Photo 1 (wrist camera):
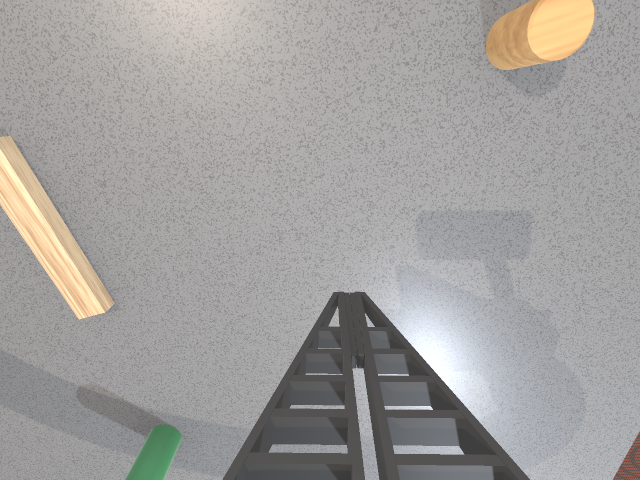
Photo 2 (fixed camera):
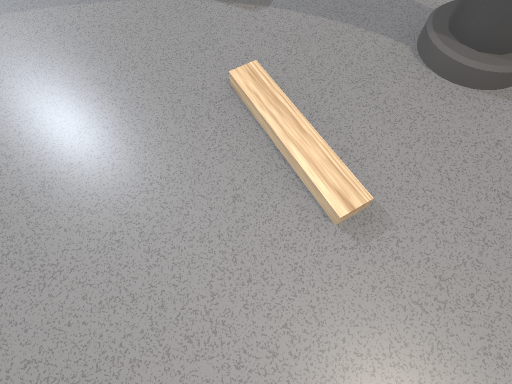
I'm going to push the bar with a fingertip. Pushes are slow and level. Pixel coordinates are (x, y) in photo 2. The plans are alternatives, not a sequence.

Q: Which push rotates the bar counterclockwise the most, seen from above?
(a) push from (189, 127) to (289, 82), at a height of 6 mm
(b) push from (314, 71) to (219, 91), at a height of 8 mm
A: (b)

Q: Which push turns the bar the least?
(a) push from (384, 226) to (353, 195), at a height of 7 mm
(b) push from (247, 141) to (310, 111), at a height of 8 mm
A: (a)

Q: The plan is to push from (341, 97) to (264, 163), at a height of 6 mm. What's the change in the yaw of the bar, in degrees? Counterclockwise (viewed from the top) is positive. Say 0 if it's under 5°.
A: -21
